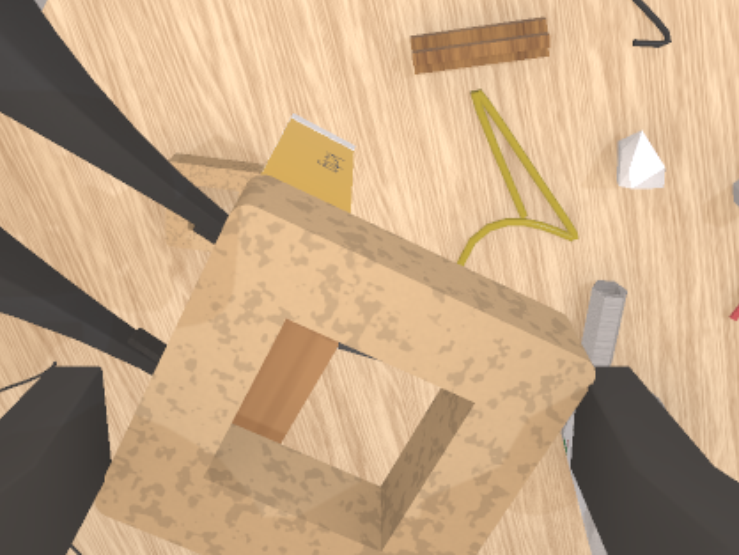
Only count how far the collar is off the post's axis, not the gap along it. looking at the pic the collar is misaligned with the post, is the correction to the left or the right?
to the left

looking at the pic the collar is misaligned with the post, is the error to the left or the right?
to the right

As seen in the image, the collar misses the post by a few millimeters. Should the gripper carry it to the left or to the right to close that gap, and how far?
To the left, 16.2 mm

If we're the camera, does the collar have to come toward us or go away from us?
away from us

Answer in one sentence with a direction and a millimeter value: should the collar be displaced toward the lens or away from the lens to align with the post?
It should be displaced 7.4 mm away from the lens.

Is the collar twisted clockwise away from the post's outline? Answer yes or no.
No

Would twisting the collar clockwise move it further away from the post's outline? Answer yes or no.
No

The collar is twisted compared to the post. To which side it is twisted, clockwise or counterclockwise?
Counterclockwise

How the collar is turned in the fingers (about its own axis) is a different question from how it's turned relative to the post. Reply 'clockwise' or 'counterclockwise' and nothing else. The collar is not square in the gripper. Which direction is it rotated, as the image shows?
clockwise

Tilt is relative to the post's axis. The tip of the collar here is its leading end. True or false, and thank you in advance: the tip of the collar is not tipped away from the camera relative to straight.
True

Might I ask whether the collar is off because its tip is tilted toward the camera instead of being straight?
Yes

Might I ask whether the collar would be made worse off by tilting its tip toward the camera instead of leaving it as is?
Yes
